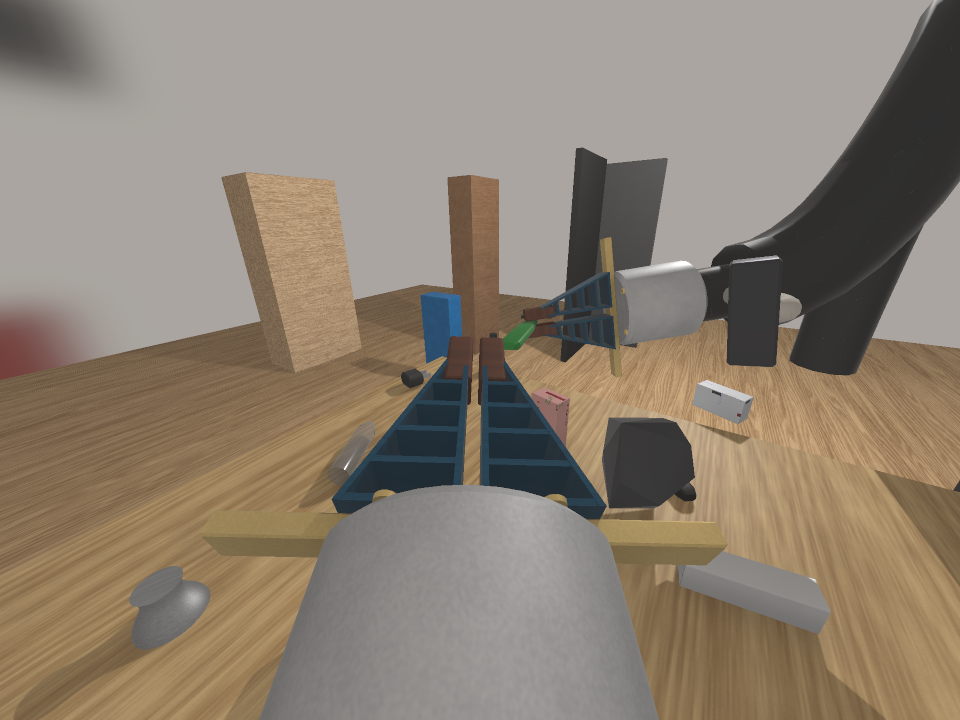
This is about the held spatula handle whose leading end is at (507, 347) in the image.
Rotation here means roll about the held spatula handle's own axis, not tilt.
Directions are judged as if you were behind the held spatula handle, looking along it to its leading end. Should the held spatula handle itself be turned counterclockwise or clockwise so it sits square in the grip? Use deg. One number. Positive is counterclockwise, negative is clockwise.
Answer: -6.6

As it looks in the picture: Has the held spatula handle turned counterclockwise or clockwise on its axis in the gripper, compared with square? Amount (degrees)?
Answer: Clockwise, 6.6°

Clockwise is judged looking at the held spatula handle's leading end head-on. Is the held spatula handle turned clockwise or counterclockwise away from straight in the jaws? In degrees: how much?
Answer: Clockwise, 6.6°
